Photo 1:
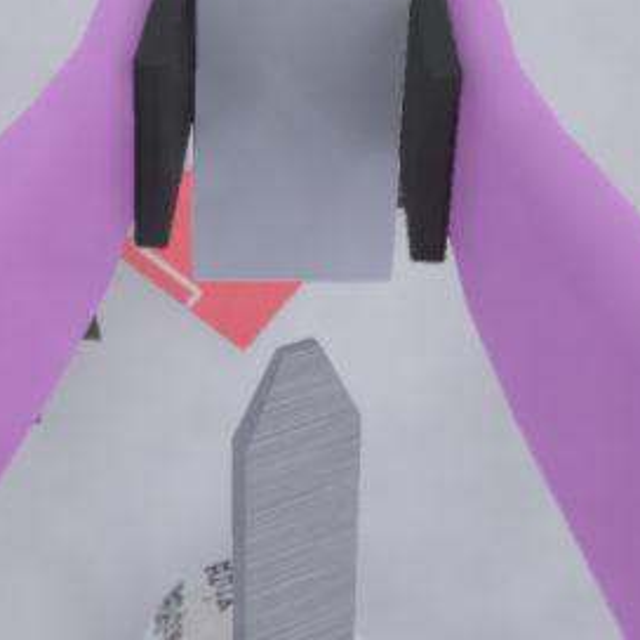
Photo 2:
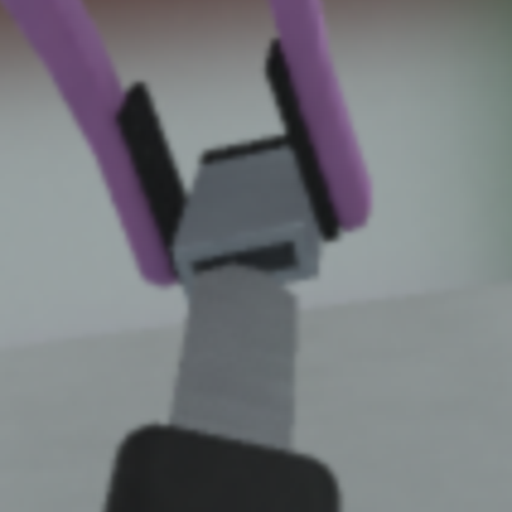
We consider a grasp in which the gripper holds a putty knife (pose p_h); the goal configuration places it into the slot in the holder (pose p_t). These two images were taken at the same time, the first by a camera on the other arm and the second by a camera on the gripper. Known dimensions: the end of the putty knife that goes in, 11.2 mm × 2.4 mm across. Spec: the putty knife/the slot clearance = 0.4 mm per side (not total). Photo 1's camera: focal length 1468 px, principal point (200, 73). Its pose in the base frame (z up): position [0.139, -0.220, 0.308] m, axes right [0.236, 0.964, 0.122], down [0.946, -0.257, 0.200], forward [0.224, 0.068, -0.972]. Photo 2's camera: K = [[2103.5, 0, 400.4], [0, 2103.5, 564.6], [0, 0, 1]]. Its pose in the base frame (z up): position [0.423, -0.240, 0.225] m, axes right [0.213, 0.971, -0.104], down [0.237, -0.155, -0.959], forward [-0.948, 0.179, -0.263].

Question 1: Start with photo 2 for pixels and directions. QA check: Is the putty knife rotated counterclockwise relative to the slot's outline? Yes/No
No
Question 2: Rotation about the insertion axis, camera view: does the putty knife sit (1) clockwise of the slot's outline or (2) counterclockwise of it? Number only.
1
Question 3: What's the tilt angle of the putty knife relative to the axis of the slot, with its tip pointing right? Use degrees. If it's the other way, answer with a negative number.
-2
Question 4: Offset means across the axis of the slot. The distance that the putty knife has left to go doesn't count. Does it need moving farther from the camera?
Yes.
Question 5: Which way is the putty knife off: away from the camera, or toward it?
toward
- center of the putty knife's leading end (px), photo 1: (298, 345)
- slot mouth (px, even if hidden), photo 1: (288, 262)
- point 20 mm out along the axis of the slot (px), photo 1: (280, 467)
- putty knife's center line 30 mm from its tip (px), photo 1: (294, 631)
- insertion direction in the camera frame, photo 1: [0.02, -0.93, -0.38]
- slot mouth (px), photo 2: (245, 264)
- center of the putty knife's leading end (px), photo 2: (246, 272)
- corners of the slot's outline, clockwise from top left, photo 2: (190, 261), (292, 240), (299, 266), (197, 287)
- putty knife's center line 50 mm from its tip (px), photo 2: (228, 447)
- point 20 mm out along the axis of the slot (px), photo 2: (232, 322)
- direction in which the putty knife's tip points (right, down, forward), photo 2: [-0.03, -0.44, 0.90]
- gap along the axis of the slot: 7.1 mm
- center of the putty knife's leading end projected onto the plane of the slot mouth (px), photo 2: (250, 252)
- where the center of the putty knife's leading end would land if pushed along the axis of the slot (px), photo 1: (302, 269)
